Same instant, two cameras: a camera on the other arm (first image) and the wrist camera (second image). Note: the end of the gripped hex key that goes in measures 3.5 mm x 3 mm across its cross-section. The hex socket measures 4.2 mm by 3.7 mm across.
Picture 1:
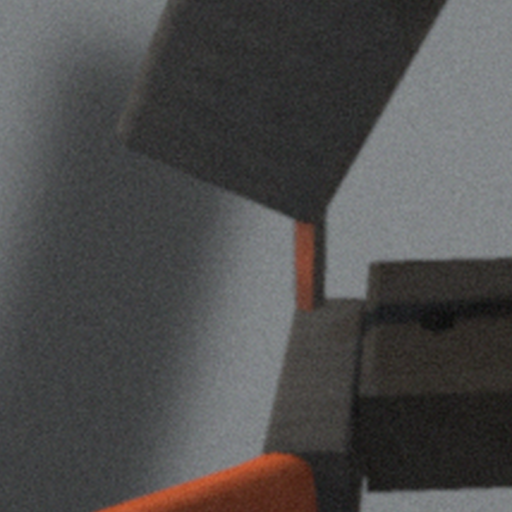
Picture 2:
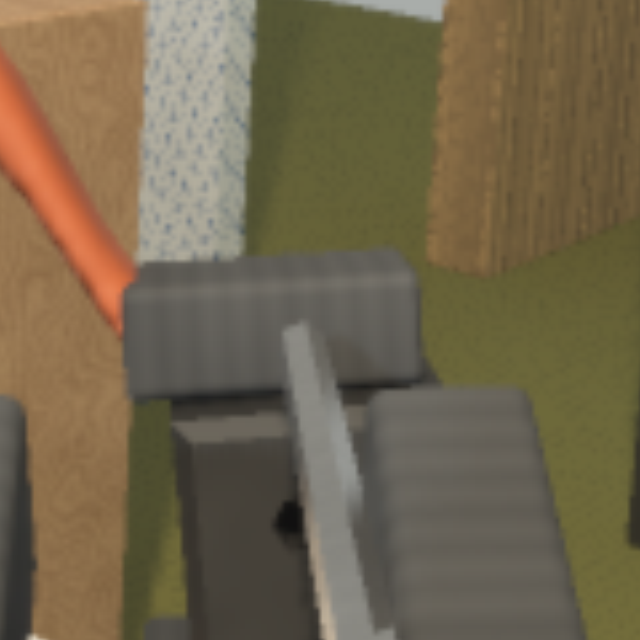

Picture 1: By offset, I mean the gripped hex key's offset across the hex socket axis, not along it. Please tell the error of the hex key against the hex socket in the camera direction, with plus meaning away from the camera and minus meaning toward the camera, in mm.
+2.2 mm
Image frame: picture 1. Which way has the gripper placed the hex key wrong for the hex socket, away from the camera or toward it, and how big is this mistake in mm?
Away from the camera, 2.2 mm.
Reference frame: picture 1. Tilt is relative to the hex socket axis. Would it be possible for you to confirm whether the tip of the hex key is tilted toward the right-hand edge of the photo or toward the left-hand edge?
It is tilted toward the left-hand edge.
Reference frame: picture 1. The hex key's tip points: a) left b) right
a
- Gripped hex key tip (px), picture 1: (309, 302)
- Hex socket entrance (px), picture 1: (438, 320)
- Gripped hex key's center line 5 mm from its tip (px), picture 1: (309, 265)
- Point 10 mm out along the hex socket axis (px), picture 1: (436, 245)
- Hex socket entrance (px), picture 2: (301, 524)
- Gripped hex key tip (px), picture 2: (301, 344)
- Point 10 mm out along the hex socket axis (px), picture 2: (309, 566)
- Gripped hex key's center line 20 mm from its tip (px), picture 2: (320, 437)
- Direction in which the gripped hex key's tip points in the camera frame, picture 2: [-0.02, -0.12, 0.99]
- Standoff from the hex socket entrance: 2.1 mm
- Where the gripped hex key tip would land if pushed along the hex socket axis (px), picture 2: (299, 338)
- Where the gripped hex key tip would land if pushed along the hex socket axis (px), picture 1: (311, 317)
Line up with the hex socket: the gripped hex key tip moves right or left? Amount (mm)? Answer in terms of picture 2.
0.1 mm right
